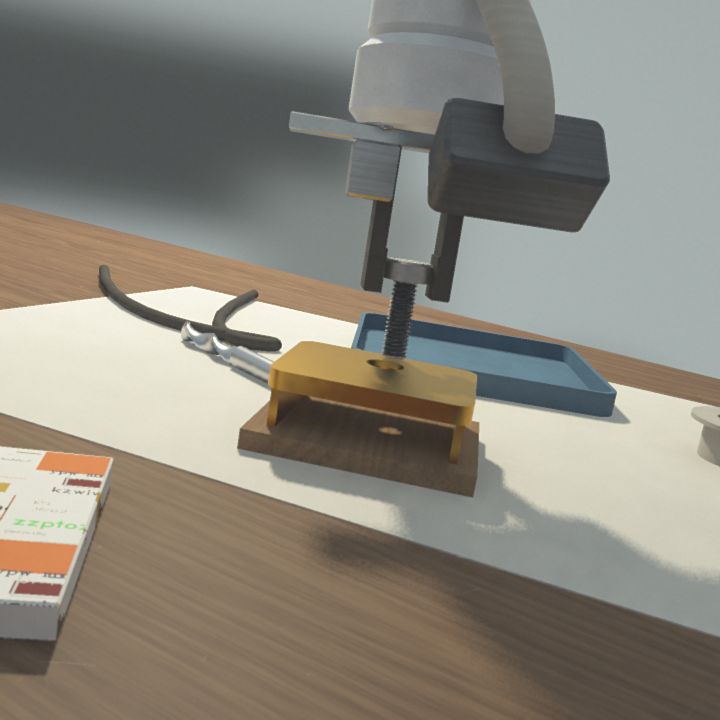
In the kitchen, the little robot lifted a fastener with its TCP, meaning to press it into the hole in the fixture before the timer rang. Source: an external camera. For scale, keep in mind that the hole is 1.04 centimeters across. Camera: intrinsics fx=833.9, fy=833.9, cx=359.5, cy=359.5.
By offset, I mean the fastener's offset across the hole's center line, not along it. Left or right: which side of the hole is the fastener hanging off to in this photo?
right
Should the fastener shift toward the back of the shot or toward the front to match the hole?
Toward the front
